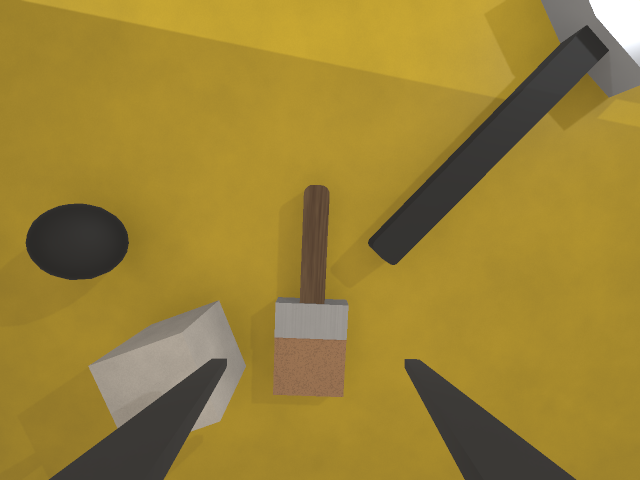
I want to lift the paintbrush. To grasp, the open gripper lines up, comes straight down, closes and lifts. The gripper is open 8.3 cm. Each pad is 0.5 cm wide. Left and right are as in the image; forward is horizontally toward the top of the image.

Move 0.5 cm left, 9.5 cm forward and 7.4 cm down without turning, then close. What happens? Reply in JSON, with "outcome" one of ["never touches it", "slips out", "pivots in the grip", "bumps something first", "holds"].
{"outcome": "never touches it"}

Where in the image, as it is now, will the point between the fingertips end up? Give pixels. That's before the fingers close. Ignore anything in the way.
[309, 177]
